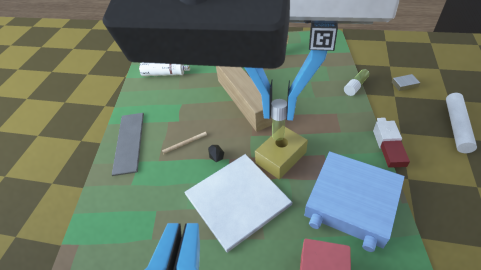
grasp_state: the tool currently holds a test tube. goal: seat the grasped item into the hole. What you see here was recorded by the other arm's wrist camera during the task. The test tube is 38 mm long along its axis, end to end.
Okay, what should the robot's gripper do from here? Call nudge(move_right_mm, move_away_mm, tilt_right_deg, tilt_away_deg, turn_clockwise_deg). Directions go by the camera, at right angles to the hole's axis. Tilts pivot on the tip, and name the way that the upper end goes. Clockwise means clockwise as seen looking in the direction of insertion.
nudge(3.3, -1.7, -1, -7, 0)
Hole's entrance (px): (281, 142)
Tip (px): (278, 136)
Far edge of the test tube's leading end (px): (278, 133)
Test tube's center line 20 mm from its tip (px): (278, 120)
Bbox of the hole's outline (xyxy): [275, 137, 288, 147]
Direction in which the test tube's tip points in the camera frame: [0.05, 0.74, 0.67]
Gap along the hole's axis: 5.7 mm
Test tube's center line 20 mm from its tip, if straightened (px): (278, 121)
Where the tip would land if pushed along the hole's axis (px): (278, 141)
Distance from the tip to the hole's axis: 3.8 mm
